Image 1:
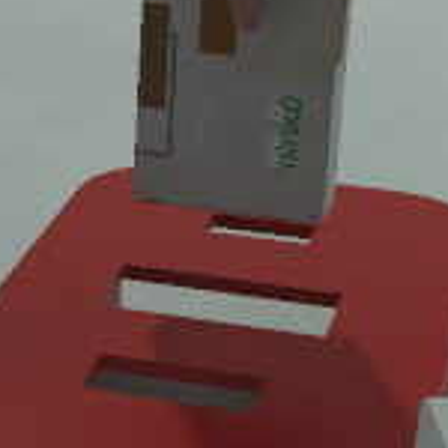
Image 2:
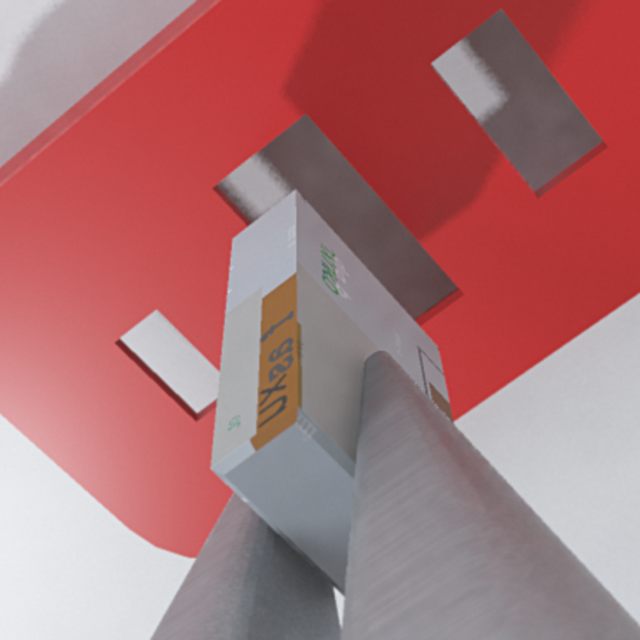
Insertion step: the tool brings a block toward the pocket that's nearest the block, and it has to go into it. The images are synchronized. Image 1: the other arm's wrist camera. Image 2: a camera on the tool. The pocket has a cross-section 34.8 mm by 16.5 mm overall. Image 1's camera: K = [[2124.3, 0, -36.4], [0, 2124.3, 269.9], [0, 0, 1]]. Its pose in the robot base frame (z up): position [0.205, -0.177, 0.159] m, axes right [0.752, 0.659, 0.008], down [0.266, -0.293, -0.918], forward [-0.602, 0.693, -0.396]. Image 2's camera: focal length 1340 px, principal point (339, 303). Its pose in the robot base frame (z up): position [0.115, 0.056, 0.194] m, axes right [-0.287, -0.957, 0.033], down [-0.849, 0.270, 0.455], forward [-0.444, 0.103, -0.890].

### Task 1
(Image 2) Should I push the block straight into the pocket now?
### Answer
Yes. It's lined up and straight, so push it straight in.
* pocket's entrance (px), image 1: (220, 299)
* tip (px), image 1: (233, 202)
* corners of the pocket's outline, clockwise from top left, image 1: (123, 264), (343, 294), (324, 336), (96, 304)
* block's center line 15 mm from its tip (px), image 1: (239, 108)
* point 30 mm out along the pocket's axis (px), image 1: (231, 112)
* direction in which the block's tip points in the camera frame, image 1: [-0.01, 0.91, 0.40]
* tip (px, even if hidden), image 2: (337, 291)
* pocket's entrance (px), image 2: (341, 242)
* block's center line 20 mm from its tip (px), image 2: (343, 368)
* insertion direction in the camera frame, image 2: [-0.03, -0.45, 0.89]
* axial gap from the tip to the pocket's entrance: 15.7 mm
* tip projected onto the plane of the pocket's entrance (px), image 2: (333, 240)
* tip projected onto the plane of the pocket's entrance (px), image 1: (227, 298)
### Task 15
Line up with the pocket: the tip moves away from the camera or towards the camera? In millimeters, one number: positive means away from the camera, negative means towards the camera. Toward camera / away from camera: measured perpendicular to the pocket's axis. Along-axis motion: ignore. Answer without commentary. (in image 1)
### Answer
-0.4
